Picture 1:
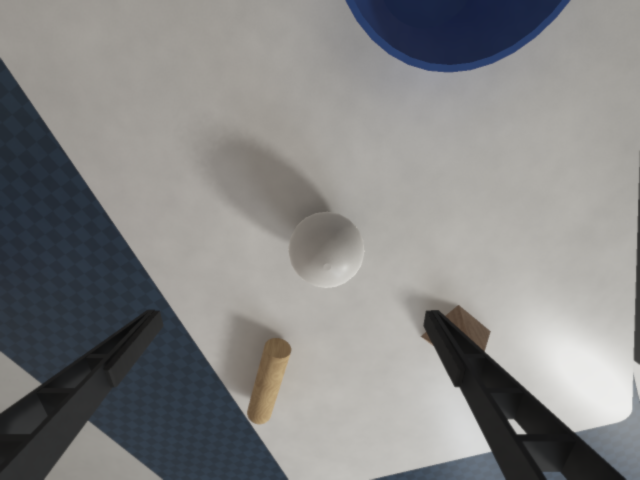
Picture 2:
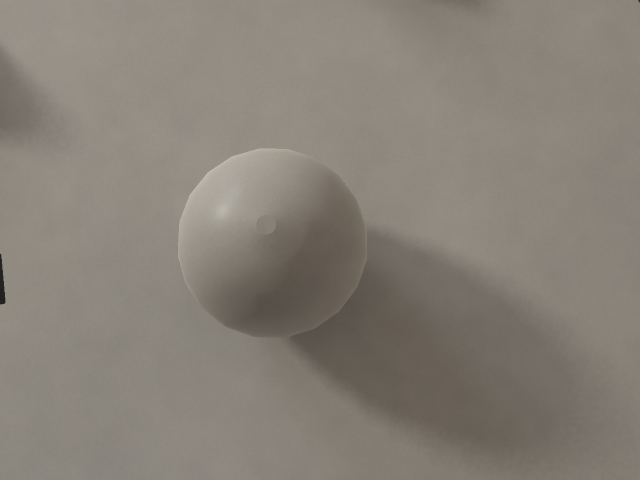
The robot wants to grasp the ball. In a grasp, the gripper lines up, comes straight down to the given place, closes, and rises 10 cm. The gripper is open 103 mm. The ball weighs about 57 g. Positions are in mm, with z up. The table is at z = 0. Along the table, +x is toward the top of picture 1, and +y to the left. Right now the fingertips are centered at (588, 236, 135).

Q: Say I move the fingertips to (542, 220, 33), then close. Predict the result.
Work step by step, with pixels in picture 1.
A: Open fingertips: (261, 284) and (393, 284)
Their height above the table: 33 mm
Way in: clear.
The fingers overlap it by 11 mm from their tips.
They only catch its edge, so the first finger pushes it aside.
Answer: A finger catches its edge, and pushes it aside.

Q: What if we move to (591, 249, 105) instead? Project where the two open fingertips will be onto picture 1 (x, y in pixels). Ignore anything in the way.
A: (164, 273) and (376, 273)

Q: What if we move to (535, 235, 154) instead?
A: (166, 457) and (423, 457)

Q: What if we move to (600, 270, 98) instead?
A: (125, 251) and (333, 251)

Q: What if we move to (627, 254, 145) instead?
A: (62, 235) and (392, 235)
